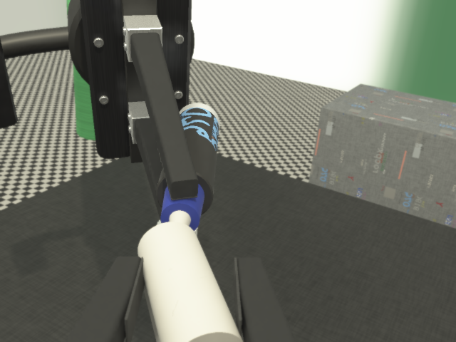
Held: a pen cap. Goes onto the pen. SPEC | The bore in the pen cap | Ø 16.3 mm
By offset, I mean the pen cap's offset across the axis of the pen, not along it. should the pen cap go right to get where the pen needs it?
yes

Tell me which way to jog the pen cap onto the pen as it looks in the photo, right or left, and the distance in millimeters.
Right, 2.3 millimeters

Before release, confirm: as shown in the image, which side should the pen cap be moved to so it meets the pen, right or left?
Right

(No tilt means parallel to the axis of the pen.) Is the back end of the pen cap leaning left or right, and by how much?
Right, 19°

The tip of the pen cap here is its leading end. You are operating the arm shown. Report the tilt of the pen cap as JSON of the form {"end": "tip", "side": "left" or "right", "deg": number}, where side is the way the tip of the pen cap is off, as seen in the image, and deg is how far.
{"end": "tip", "side": "left", "deg": 19}
